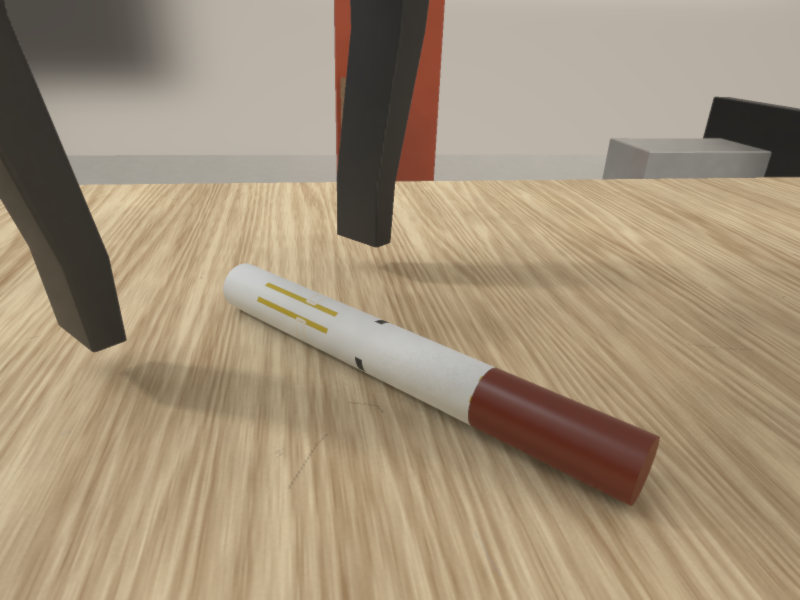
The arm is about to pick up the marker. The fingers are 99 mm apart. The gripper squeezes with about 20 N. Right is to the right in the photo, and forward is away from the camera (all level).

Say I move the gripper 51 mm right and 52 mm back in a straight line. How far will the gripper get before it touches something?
All the way
